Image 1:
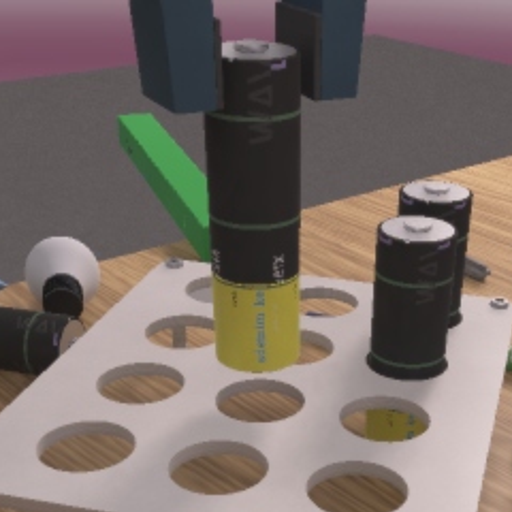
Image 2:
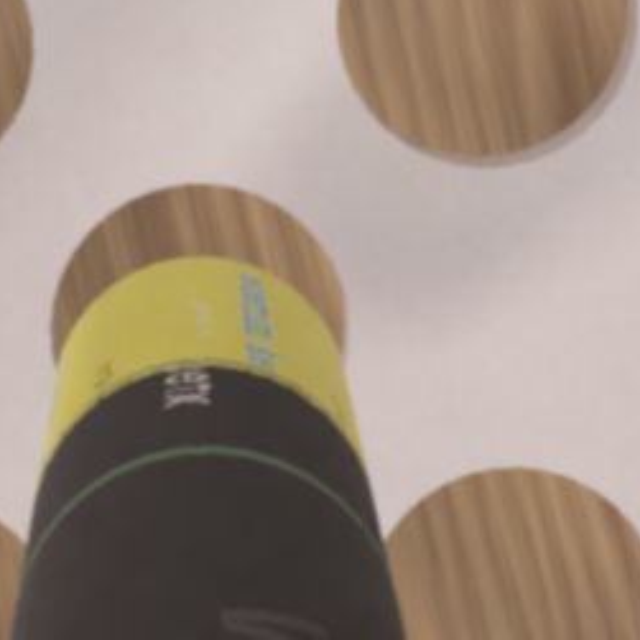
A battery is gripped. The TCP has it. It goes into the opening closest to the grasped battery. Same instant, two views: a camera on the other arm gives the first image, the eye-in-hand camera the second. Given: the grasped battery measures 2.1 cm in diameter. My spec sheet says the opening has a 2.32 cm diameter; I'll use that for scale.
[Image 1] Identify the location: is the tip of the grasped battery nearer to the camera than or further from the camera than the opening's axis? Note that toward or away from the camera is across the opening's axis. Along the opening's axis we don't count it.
Further
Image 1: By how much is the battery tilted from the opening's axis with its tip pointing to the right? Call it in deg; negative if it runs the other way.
0
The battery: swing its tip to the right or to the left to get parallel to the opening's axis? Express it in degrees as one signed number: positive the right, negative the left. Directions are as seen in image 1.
0
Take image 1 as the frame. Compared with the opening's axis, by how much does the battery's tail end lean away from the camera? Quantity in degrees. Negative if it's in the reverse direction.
0
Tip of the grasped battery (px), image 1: [257, 354]
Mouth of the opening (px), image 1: [260, 400]
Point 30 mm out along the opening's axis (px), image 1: [258, 289]
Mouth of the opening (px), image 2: [199, 332]
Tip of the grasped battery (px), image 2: [200, 401]
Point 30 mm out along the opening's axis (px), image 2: [201, 487]
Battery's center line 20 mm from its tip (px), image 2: [203, 518]
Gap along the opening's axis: 12.6 mm
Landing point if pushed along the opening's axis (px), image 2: [199, 342]
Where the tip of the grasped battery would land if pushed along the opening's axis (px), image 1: [258, 398]
